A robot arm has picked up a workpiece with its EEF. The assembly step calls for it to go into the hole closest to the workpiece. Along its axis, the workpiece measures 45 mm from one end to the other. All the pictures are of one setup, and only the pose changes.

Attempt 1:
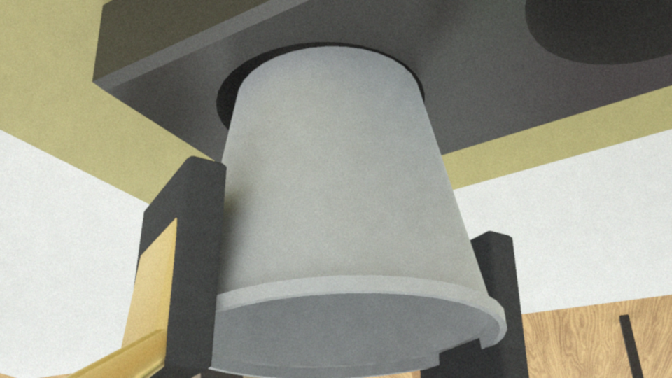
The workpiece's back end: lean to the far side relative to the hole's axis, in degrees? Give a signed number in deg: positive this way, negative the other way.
0
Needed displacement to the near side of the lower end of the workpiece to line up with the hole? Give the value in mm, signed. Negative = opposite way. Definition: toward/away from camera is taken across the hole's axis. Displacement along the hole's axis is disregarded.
-2.0
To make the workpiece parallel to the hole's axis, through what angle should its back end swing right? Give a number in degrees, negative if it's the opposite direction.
0
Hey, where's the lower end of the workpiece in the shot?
[328, 104]
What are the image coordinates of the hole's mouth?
[321, 108]

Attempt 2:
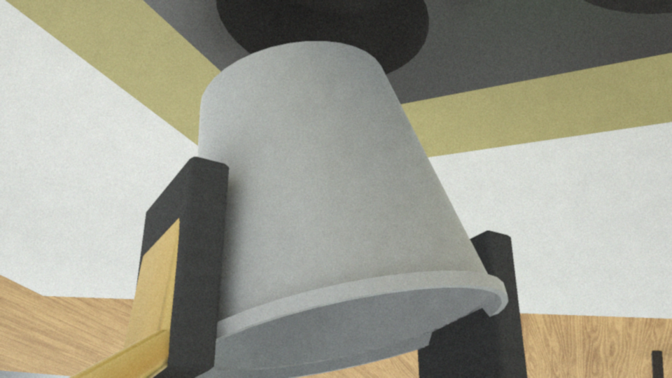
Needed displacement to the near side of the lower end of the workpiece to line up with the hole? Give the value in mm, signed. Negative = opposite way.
6.1
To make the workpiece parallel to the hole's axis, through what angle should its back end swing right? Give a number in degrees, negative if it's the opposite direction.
-20
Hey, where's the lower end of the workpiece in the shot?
[294, 98]
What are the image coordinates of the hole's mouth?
[321, 19]

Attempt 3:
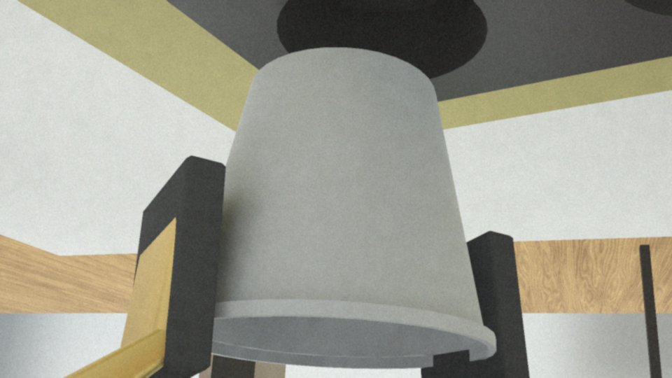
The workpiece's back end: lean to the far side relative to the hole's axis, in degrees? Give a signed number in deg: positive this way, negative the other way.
-2
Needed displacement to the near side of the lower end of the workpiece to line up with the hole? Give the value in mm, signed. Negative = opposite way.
1.1
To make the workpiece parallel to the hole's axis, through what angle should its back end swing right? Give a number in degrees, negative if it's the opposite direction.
0
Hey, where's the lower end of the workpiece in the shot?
[342, 98]
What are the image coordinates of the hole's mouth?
[380, 35]

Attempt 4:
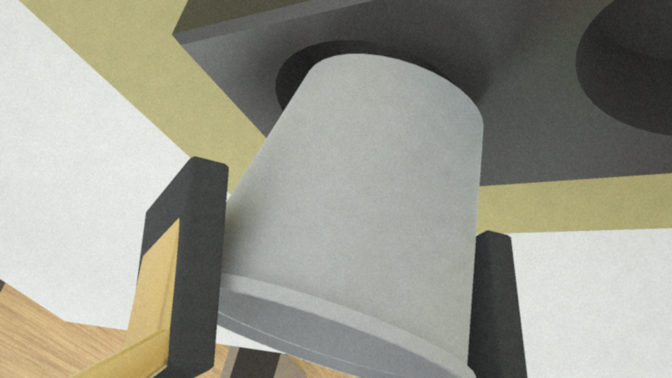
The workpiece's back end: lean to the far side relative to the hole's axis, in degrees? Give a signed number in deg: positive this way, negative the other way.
8
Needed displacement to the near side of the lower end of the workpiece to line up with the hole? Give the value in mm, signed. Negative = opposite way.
-8.3
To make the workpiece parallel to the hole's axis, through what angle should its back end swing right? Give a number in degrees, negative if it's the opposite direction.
4
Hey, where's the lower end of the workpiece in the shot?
[392, 109]
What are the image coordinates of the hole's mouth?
[370, 109]

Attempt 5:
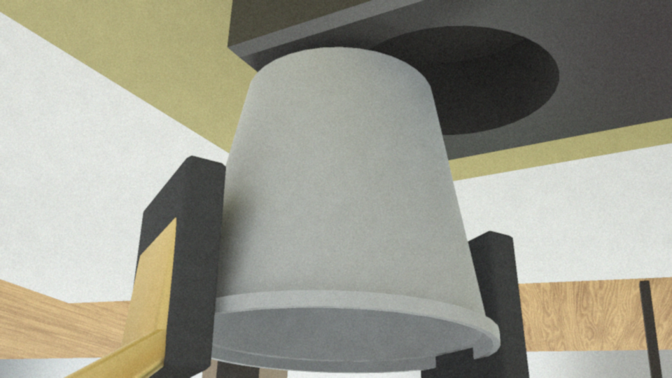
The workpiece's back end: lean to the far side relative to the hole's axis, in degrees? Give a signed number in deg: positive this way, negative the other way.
-1
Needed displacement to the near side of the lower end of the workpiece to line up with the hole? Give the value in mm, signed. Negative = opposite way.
-1.6
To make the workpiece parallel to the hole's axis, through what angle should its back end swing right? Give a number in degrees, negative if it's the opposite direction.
-1
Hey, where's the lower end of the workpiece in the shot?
[340, 101]
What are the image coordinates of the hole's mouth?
[449, 88]

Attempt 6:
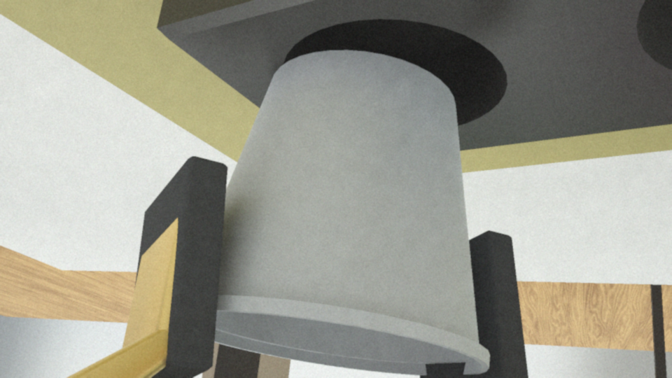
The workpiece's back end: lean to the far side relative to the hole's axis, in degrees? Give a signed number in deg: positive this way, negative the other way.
0
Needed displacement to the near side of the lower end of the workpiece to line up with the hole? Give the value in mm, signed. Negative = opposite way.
5.5
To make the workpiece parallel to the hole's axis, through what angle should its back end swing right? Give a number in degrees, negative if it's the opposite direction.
2
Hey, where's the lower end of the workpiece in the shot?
[362, 100]
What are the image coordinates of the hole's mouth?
[393, 84]

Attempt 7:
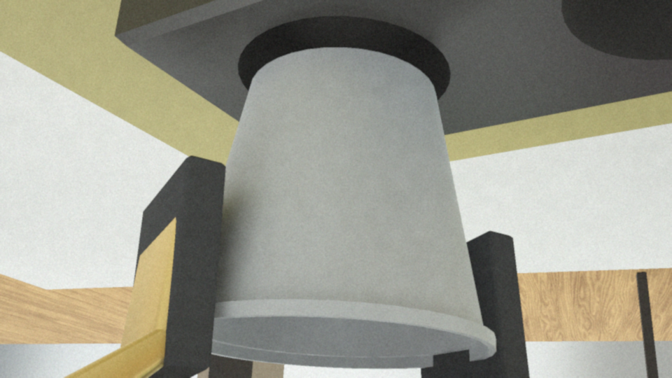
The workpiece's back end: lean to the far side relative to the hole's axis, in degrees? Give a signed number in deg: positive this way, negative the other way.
0
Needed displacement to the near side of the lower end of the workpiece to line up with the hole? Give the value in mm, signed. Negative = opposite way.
0.0
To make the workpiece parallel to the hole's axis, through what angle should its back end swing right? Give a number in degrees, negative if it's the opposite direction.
0
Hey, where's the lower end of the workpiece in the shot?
[342, 98]
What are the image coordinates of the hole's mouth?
[343, 78]

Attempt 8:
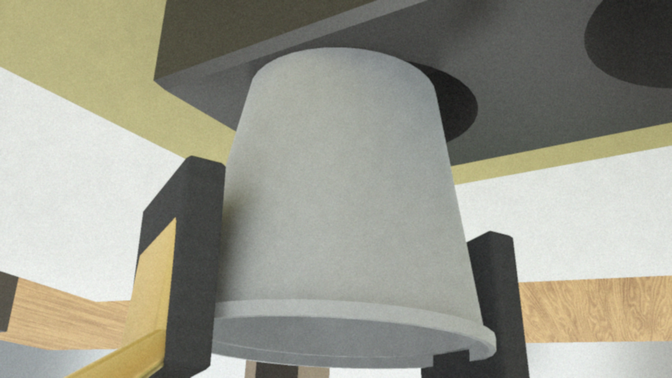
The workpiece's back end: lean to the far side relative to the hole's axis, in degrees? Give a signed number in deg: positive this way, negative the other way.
0
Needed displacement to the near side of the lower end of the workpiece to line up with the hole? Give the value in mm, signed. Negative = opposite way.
-5.6
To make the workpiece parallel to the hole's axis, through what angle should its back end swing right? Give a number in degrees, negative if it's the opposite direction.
0
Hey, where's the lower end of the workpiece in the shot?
[342, 98]
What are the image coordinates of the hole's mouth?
[373, 113]
